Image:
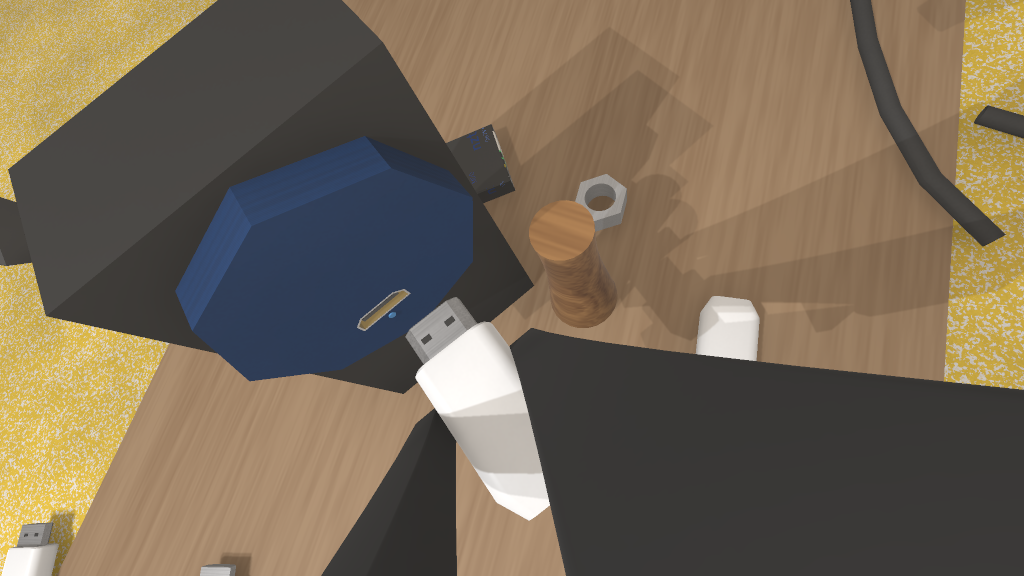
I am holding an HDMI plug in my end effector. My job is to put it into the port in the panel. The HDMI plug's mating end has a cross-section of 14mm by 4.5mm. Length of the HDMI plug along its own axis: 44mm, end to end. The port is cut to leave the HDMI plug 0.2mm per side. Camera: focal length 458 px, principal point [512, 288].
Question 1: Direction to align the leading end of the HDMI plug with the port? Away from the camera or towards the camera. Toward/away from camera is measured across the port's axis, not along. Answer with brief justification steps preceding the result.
Tip at [430, 316], port at [382, 309]
Gap along the axis ≈ 15.9 mm
Pushed straight in, it lands at [395, 266]
Its miss has a component of 28.7 px towards the camera
Scale that way ≈ 2.23 px/mm
Offset = 28.7 / 2.23 = 12.9 mm
Final answer: away
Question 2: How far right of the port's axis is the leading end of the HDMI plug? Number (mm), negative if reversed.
8.2
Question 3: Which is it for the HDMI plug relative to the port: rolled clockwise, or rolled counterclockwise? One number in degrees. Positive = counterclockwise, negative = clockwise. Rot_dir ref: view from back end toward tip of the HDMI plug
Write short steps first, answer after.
Across its tip, its midline runs from [405, 336] to [456, 296]
Matched to the port, that would run from [405, 336] to [456, 296]
So it's rolled about 0°
Final answer: 0
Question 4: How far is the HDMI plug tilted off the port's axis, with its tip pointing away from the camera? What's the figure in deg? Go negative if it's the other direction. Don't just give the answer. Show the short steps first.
If it were straight, the HDMI plug would be seen about 63° from end-on
It's seen about 70° from end-on
Its back end leans 70 - 63 = 7° away from the camera, so its tip points towards the camera
Final answer: -7
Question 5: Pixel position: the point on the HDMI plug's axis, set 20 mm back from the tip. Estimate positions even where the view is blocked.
[483, 391]
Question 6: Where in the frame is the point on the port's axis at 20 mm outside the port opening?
[422, 370]
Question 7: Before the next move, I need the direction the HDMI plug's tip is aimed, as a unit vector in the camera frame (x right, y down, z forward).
[-0.59, -0.75, 0.29]
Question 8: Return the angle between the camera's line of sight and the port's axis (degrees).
59
